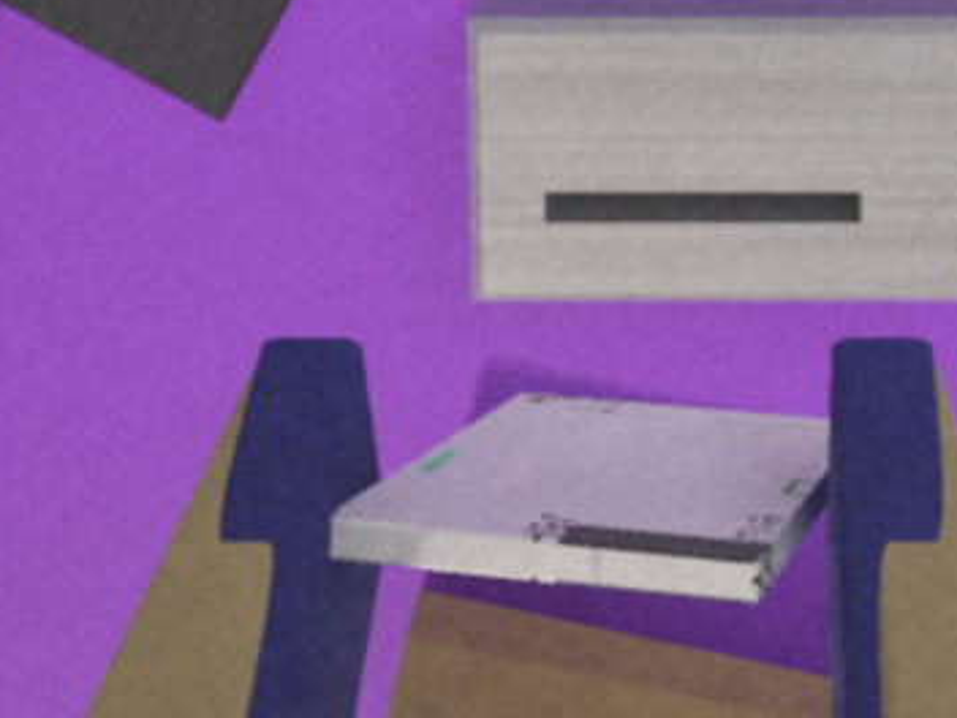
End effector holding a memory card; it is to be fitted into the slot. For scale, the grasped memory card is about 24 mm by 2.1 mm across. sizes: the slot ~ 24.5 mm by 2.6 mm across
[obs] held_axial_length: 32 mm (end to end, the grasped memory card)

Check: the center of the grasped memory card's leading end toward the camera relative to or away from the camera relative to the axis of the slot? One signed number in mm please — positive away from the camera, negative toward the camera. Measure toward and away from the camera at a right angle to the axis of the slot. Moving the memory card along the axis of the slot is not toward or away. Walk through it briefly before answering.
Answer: Leading end at [689, 423], slot at [702, 207]
Gap along the axis ≈ 20.0 mm
Pushed straight in, it lands at [698, 294]
Its miss has a component of 87.2 px away from the camera
Scale that way ≈ 12.37 px/mm
Offset = 87.2 / 12.37 = 7.0 mm
Final answer: 7.0
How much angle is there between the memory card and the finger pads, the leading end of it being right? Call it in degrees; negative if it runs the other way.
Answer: 13
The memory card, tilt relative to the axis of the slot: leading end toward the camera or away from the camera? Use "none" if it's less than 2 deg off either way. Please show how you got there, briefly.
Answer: Leading end at [689, 423]
30 mm back along its center line: [546, 549]
If it were straight, that would be at [670, 704]
The difference has a component of 126.7 px toward the camera
At about 17.48 px/mm, that's 126.7 / 17.48 = 7.2 mm
Its tail end leans asin(7.2 / 30) = 14° that way, so its leading end points away from the camera
Final answer: away
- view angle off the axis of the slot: 22 deg
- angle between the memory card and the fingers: 40 deg
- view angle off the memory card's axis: 19 deg
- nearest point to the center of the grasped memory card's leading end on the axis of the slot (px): [694, 324]
